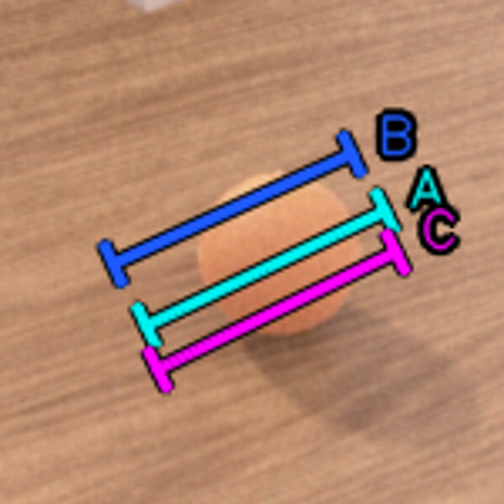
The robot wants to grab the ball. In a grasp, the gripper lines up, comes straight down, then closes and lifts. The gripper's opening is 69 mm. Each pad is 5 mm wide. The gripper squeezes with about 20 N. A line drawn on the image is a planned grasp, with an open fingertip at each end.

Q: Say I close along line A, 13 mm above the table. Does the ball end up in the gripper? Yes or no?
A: Yes
